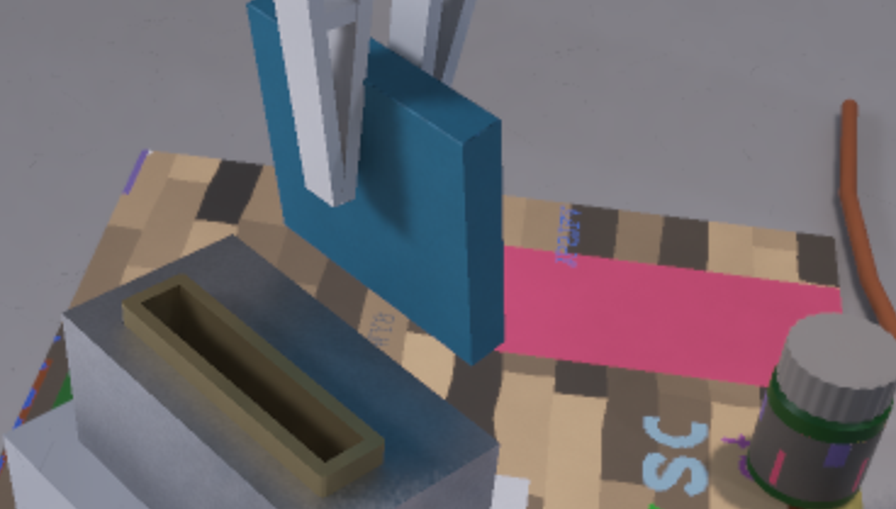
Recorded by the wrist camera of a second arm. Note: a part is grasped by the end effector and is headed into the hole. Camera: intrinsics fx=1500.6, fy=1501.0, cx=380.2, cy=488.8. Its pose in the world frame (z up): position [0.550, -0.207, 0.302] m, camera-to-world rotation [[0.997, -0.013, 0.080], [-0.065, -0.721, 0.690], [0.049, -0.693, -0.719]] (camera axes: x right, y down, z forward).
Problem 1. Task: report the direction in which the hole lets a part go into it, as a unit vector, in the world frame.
[0.00, 0.00, -1.00]
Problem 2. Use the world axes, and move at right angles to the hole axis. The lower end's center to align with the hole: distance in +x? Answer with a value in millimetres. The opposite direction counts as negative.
-21
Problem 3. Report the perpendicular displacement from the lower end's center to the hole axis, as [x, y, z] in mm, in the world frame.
[-21.5, -16.9, 0.0]
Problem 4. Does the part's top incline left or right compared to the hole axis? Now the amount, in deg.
7° left
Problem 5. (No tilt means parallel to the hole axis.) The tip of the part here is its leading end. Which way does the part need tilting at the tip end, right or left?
Left
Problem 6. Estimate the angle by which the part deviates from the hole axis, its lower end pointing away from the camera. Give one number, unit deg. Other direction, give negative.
7
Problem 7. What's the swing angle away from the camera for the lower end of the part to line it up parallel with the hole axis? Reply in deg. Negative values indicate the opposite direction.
-7
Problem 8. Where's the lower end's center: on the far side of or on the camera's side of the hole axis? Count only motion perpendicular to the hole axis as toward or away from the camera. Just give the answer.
Far side
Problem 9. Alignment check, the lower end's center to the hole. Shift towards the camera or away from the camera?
Towards
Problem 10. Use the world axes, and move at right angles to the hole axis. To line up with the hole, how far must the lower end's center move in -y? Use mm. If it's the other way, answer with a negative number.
17
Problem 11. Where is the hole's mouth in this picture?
(247, 368)
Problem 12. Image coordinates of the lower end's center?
(390, 281)
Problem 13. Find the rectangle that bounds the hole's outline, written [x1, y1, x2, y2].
[139, 284, 365, 462]
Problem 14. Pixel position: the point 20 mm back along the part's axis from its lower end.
(380, 180)
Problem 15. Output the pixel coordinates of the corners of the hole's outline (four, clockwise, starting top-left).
(139, 303), (179, 284), (365, 439), (324, 462)
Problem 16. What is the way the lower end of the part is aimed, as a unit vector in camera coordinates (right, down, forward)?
[0.08, 0.60, 0.80]
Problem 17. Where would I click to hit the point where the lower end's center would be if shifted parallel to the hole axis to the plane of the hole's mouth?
(389, 293)
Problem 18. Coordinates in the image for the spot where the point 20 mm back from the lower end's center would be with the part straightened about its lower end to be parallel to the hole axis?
(397, 169)
